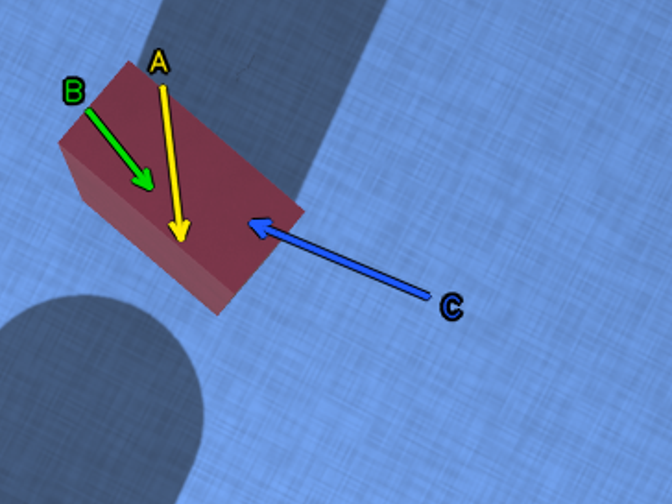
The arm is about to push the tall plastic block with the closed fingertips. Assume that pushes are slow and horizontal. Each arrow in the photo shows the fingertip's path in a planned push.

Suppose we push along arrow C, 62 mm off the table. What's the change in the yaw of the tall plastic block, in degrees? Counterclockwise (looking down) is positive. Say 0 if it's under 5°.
0
